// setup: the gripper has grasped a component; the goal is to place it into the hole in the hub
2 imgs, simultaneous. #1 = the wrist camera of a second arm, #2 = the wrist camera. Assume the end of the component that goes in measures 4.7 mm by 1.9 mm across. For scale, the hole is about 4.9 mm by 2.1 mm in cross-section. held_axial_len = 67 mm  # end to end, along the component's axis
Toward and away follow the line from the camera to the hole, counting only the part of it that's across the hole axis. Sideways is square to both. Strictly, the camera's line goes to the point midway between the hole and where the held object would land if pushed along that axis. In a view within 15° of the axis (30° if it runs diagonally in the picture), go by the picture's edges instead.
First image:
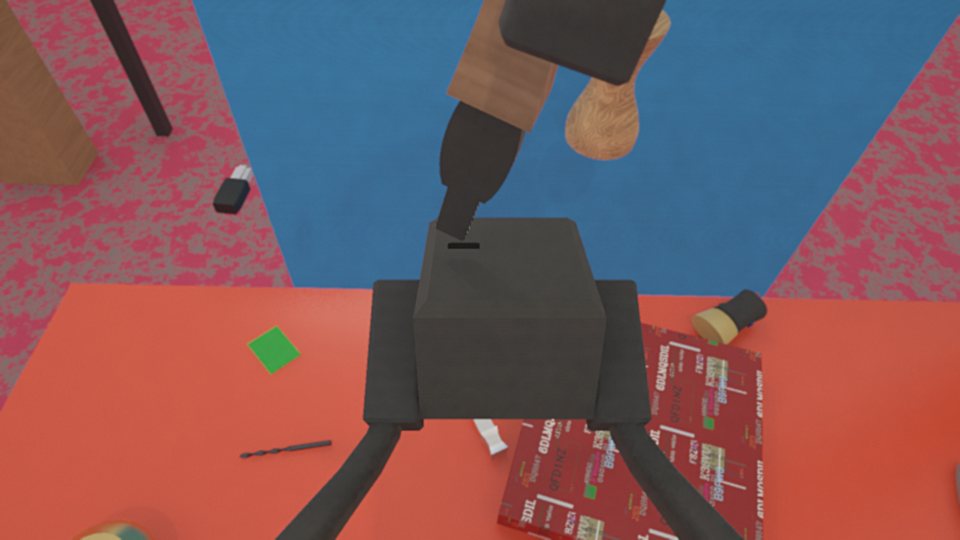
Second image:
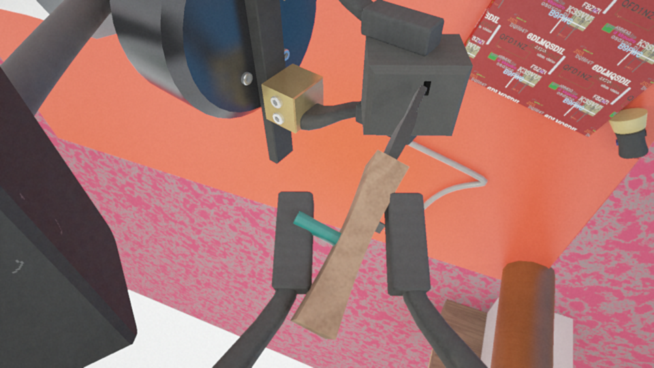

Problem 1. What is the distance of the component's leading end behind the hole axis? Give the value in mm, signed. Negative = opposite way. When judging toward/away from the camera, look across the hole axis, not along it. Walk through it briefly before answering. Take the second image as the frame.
The second image: leading end at (420, 90), hole at (426, 88)
The first image: leading end at (451, 230), hole at (463, 245)
Let g be the gap along the axis, d the offset away from the second image's camera, and s the offset to the right in the second image
s ≈ -1.5 mm
In the second image it looks 0.2 mm out along the axis: 0.59 g + 0.81 d + 0.01 s = 0.2
In the first image it looks 2.2 mm out along the axis: 0.88 g + 0.16 d + 0.45 s = 2.2
Solving: g = 3.7 mm, d = -2.4 mm
Answer: -2.4

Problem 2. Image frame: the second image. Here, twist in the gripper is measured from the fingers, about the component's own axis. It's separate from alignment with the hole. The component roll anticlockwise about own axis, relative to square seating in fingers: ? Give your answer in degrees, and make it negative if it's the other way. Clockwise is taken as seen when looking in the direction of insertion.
-14

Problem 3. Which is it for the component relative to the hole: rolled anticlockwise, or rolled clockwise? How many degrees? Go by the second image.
17 deg clockwise

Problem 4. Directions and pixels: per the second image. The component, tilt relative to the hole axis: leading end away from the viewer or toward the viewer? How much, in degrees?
6 deg toward

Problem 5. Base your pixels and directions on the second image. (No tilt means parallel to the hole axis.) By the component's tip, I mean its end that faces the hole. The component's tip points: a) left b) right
b

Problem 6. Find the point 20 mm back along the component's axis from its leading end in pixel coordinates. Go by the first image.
(487, 128)

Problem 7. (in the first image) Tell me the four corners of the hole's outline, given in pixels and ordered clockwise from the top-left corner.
(447, 242), (479, 242), (479, 249), (447, 249)

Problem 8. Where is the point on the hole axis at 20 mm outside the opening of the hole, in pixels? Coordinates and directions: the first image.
(461, 114)

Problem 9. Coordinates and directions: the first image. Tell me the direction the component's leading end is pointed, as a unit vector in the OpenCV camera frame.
[-0.25, 0.55, 0.80]

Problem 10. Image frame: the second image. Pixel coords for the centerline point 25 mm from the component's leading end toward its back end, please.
(387, 164)

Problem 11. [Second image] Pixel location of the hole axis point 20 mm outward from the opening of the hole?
(438, 135)

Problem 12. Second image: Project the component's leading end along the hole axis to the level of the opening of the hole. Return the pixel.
(419, 83)

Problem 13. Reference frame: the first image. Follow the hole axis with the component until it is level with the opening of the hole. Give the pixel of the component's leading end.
(451, 253)
